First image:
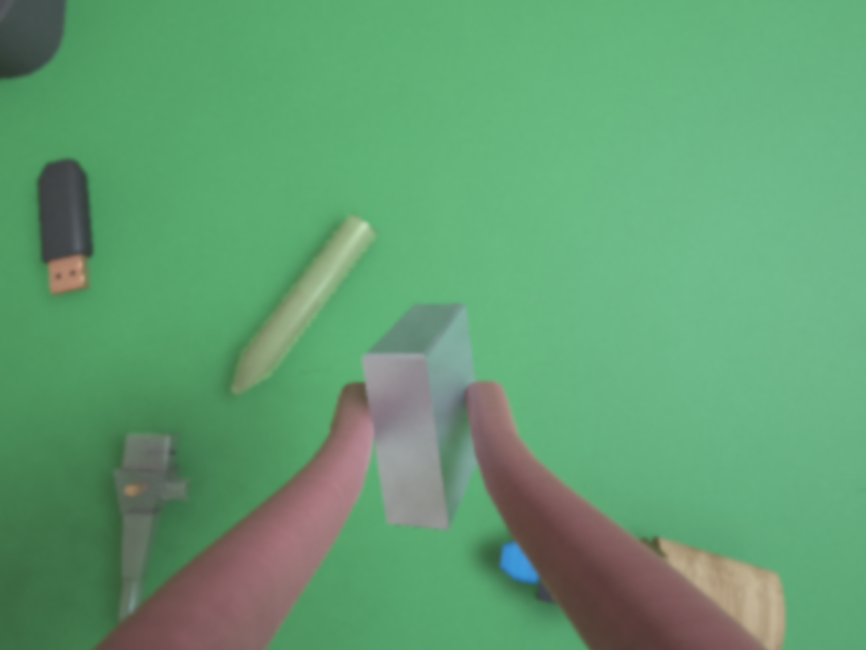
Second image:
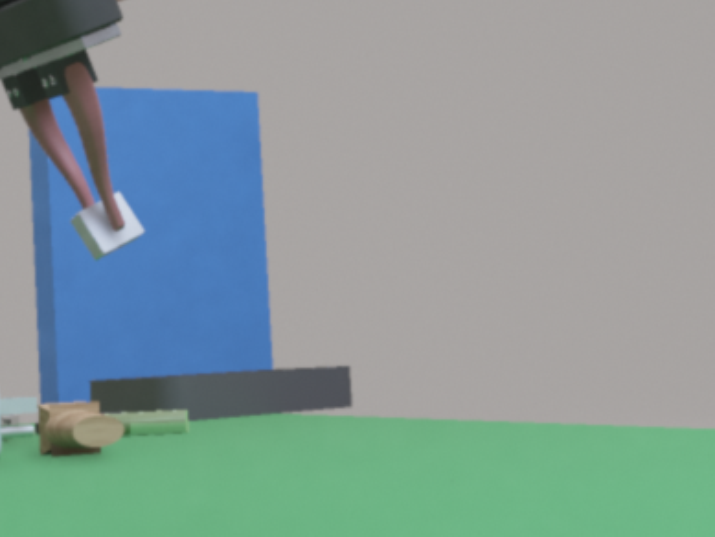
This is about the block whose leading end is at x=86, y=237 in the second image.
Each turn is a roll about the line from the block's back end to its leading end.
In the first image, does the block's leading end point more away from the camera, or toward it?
away

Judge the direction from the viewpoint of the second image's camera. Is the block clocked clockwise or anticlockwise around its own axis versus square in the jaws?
anticlockwise

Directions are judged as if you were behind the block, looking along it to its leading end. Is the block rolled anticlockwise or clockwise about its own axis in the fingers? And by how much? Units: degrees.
clockwise, 18.4 degrees

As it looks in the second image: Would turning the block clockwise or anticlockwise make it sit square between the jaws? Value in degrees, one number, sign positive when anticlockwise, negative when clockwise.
-18.4
